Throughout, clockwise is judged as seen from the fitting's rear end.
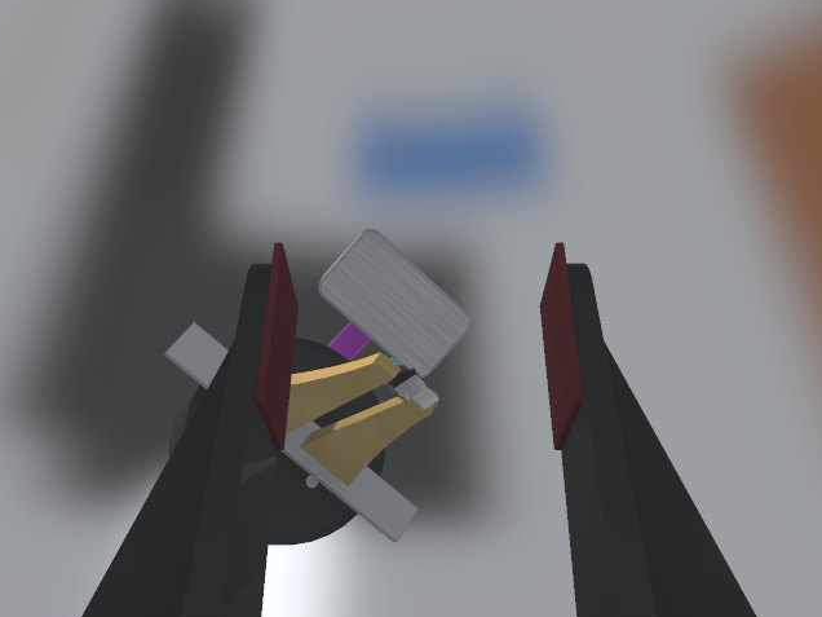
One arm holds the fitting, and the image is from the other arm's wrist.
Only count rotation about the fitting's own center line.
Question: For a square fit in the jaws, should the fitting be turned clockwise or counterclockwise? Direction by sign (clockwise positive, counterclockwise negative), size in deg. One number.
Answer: 16.7
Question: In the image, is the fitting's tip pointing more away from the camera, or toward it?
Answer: Toward
